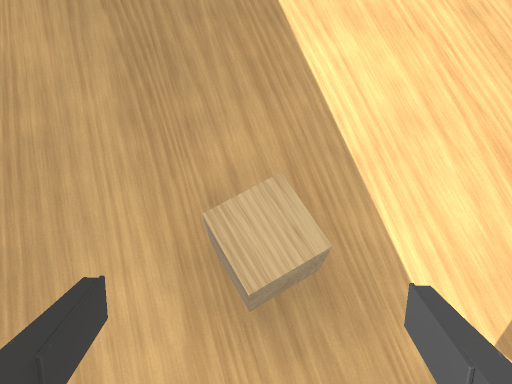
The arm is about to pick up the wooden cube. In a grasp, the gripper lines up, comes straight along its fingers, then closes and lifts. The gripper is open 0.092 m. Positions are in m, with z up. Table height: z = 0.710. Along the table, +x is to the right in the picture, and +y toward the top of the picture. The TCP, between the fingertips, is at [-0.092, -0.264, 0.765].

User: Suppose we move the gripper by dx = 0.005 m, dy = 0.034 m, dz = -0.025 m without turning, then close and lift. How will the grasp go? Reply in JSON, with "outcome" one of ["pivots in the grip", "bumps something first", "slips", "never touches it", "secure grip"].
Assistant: {"outcome": "secure grip"}

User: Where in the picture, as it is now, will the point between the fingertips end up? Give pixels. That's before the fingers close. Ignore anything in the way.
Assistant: [269, 224]
